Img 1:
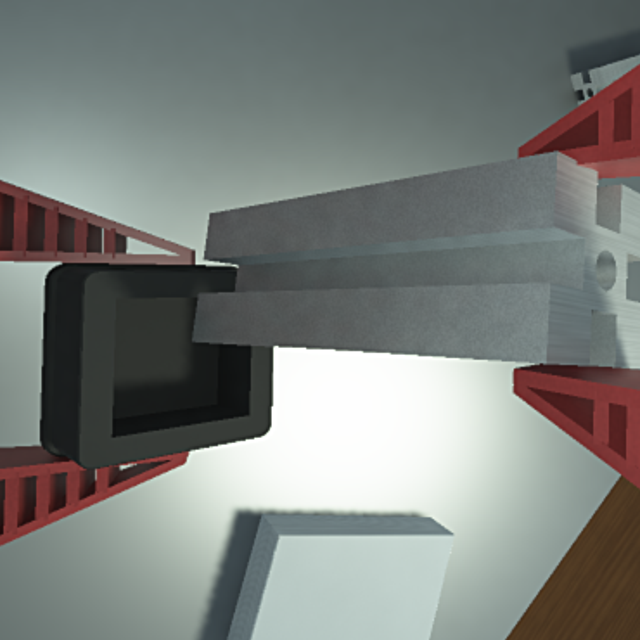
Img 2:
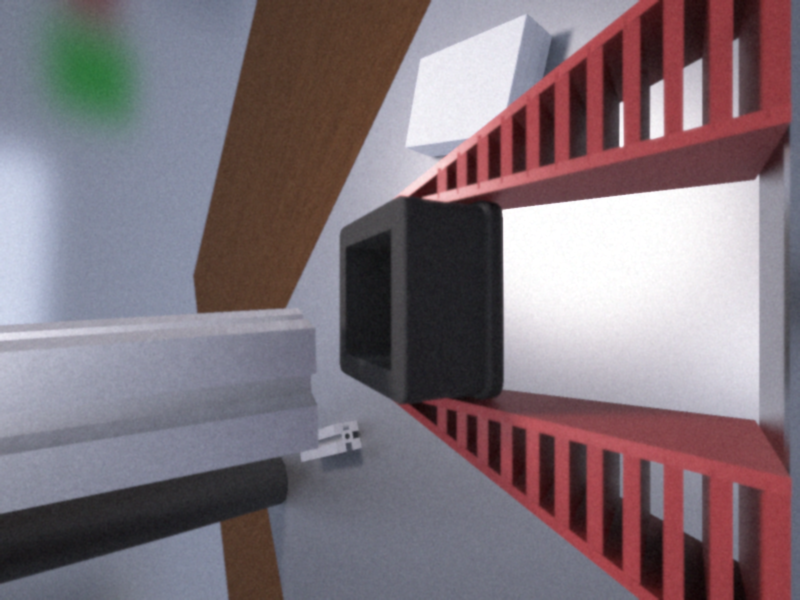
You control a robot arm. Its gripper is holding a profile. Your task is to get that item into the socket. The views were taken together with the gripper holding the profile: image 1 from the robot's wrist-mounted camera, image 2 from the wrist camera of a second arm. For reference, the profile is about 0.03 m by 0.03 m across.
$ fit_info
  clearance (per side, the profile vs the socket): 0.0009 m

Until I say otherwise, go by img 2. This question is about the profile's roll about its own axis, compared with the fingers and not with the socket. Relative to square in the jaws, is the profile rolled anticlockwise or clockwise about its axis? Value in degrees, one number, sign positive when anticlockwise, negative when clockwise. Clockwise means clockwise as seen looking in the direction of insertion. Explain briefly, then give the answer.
Across its tip, its midline runs from (305, 316) to (308, 421)
Square in the fingers, that would run from (304, 315) to (309, 424)
So it's rolled about 8° clockwise
Answer: -8
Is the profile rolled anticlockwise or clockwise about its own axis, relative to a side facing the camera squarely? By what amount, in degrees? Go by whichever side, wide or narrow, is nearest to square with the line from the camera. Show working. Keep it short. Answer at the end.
Across its tip, its midline runs from (305, 316) to (308, 421)
Square to the camera, that would run from (302, 316) to (311, 426)
So it's rolled about 19° clockwise
Answer: 19° clockwise
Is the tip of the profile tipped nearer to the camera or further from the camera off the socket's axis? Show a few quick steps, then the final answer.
Tip at (306, 370)
50 mm back along its center line: (77, 398)
If it were straight, that would be at (71, 390)
The difference has a component of 6.2 px further from the camera
At about 1.64 px/mm, that's 6.2 / 1.64 = 3.8 mm
Its back end leans asin(3.8 / 50) = 4° that way, so its tip points nearer to the camera
Answer: Nearer
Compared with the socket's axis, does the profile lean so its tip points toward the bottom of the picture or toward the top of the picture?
Up
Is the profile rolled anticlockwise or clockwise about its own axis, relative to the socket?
Clockwise
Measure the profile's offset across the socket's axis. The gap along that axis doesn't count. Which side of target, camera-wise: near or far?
Far.
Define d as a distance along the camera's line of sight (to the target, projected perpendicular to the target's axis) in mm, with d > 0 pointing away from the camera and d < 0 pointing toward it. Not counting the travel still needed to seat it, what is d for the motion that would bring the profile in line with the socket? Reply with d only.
-13.9
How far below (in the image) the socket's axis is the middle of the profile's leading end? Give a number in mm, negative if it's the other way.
+18.0
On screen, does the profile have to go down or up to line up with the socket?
Up
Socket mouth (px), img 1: (187, 361)
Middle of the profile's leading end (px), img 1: (261, 284)
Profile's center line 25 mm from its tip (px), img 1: (321, 282)
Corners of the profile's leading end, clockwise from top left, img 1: (209, 213), (319, 237), (307, 348), (191, 341)
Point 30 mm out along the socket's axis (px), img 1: (243, 376)
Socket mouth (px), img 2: (365, 299)
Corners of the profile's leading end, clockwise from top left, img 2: (297, 307), (315, 327), (318, 448), (300, 401)
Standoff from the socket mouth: 12.3 mm
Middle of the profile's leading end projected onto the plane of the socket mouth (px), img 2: (349, 366)
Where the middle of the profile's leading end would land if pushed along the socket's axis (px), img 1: (238, 283)
